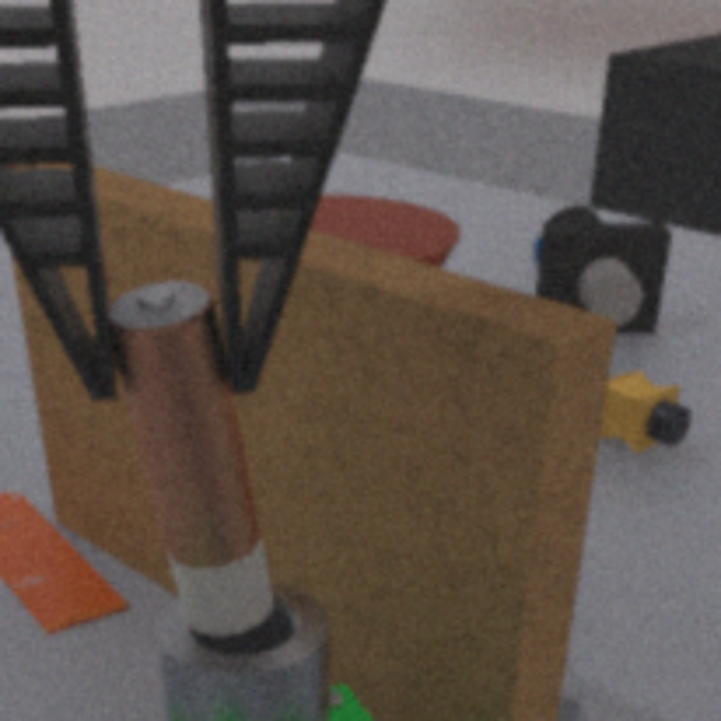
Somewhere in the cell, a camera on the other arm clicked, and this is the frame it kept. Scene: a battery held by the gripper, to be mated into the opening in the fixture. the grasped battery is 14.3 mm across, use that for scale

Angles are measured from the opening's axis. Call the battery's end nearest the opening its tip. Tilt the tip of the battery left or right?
Left
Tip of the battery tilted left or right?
Right
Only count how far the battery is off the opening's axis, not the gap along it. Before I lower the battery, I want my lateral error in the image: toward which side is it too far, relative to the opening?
The left.
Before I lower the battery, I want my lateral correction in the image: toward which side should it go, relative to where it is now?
The right.
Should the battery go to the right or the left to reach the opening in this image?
The right
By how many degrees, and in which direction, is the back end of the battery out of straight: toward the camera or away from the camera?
6°, toward the camera
